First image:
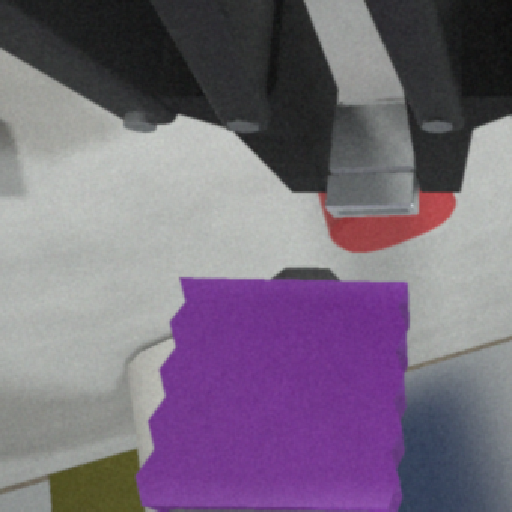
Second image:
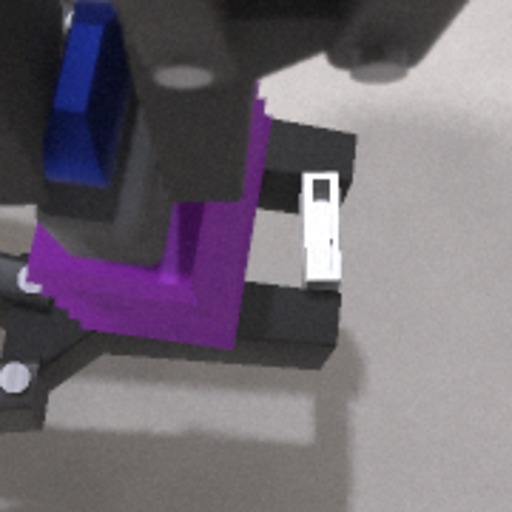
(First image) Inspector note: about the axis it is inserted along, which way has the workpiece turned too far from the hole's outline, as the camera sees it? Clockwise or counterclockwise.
clockwise
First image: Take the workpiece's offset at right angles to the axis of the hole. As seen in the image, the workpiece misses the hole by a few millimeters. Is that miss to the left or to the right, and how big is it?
To the left, 10.5 mm
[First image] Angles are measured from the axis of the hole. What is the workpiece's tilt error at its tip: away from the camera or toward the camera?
The tip is off by 7° away from the camera.
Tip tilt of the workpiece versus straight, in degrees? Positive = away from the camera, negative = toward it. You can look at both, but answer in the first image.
+7°
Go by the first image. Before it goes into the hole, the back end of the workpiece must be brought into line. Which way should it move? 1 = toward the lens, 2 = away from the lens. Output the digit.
2
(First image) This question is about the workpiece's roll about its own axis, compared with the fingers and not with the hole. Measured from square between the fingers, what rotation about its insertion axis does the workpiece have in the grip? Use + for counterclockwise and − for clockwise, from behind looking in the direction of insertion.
-10°
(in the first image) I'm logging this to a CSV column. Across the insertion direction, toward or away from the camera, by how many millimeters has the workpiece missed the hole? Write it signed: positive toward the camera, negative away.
18.0
